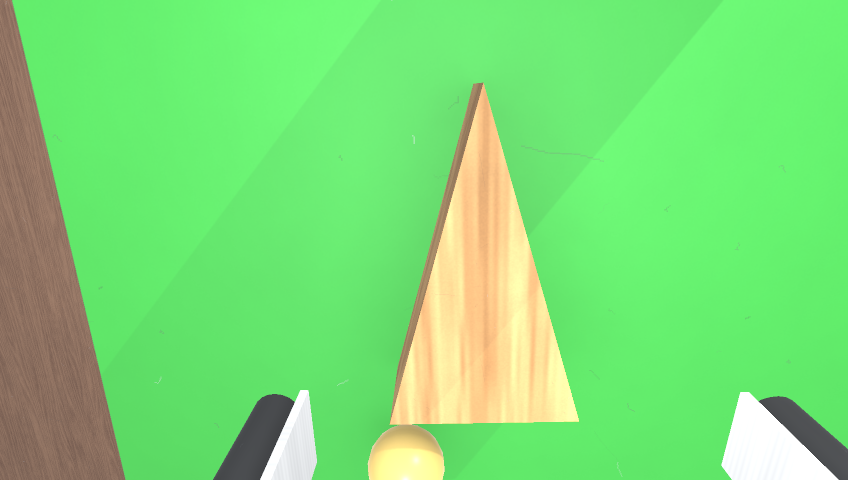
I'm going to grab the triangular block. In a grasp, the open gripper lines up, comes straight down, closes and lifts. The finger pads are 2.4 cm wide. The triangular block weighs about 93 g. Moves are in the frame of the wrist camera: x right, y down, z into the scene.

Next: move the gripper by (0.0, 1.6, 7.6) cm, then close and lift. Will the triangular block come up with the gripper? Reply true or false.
true

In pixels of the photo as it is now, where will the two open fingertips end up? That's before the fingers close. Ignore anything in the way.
(356, 389) and (607, 390)

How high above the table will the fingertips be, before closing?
1.1 cm

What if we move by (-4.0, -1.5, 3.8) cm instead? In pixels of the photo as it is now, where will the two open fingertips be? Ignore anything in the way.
(225, 336) and (535, 336)

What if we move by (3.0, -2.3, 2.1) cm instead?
(426, 322) and (780, 322)

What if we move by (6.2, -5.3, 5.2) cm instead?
(509, 231) and (799, 229)

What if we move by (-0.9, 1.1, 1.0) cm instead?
(290, 449) and (671, 452)

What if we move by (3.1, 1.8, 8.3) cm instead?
(427, 388) and (670, 389)

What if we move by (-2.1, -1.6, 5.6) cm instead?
(294, 324) and (572, 324)

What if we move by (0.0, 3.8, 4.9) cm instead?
(346, 472) and (637, 475)
